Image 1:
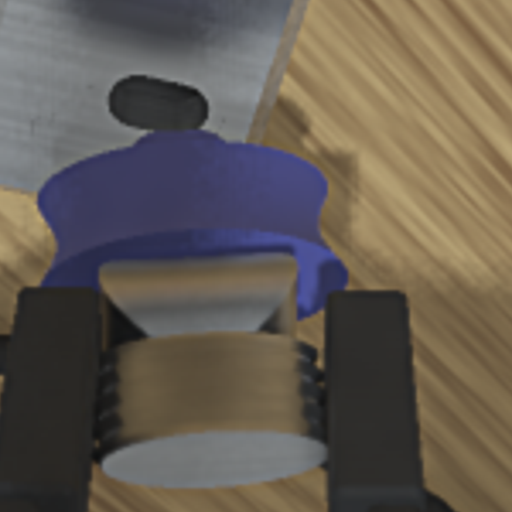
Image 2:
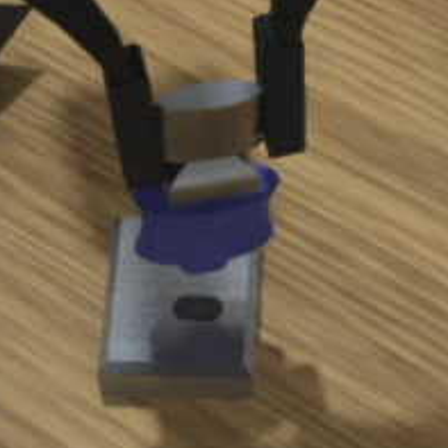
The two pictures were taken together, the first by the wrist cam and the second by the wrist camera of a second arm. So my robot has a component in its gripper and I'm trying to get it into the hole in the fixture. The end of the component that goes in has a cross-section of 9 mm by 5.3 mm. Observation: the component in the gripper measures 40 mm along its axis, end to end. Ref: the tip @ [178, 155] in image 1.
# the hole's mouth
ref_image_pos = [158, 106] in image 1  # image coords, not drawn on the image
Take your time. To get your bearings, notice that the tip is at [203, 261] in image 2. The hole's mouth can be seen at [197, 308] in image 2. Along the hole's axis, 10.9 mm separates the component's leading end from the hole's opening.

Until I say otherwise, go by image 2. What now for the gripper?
Tilt the component's rear end 3° left, pivoting on its tip. Turn it 16° clockwise, as seen from its rear end. Move the component 1 mm left and 2 mm toward the camera. Then push it straight in.
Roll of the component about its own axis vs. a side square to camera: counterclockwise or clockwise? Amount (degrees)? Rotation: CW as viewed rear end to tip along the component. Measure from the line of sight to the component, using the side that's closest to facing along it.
counterclockwise, 14°
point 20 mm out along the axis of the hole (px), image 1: [160, 231]
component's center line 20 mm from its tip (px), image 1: [195, 293]
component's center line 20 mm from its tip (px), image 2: [206, 183]
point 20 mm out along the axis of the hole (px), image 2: [194, 237]
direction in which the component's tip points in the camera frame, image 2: [-0.02, 0.46, 0.89]
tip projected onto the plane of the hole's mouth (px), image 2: [204, 299]
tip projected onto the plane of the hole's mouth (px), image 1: [176, 90]
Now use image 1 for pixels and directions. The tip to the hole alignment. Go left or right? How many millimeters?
left, 2 mm
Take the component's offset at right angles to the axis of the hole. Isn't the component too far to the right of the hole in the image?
Yes
